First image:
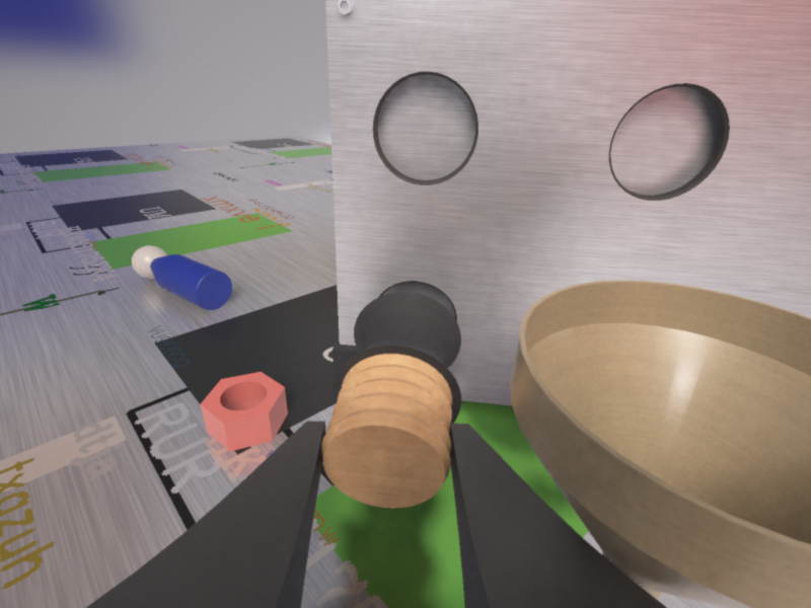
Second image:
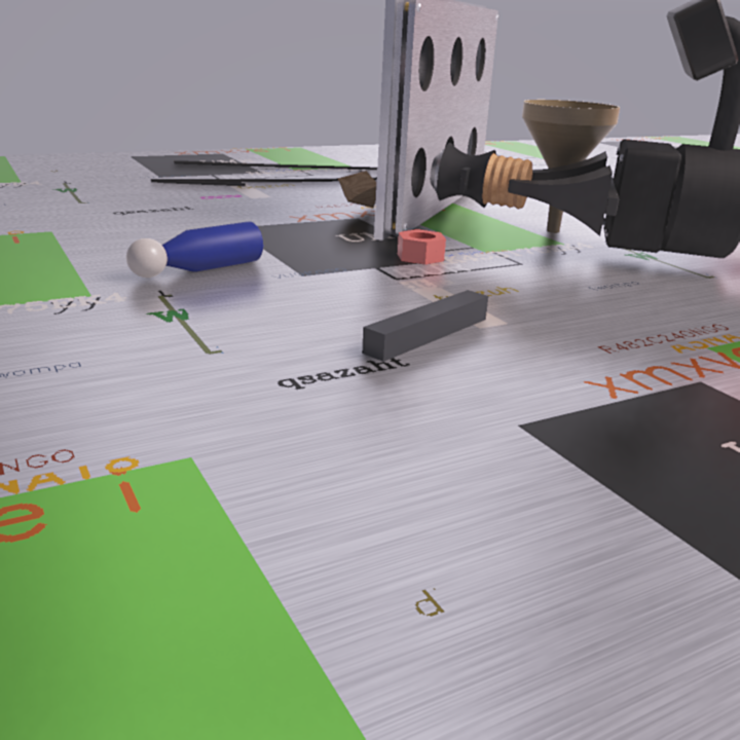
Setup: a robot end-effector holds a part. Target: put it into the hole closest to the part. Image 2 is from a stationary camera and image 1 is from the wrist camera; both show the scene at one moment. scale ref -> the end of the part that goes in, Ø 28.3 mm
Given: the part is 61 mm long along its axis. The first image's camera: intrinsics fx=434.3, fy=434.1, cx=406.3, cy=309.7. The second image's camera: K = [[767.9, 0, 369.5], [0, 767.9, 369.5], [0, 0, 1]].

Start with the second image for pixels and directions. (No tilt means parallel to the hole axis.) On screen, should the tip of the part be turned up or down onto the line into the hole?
down
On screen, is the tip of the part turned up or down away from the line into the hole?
up
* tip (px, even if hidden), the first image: (409, 327)
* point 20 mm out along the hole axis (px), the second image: (448, 175)
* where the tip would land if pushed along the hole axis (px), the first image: (412, 313)
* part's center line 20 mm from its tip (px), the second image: (464, 175)
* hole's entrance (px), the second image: (419, 172)
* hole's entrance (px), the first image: (414, 319)
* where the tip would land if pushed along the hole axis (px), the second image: (418, 168)
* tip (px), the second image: (434, 170)
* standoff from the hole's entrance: 10 mm
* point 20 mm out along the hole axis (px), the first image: (408, 348)
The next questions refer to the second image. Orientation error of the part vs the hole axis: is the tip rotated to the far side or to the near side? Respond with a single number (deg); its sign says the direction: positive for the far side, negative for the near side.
-1
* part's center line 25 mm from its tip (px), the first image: (400, 372)
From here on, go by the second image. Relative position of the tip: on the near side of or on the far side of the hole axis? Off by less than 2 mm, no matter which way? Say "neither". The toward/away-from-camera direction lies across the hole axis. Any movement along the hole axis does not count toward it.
neither
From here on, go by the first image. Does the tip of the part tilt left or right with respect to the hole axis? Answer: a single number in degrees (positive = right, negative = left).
-1
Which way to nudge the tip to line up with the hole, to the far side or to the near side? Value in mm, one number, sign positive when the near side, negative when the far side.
-3
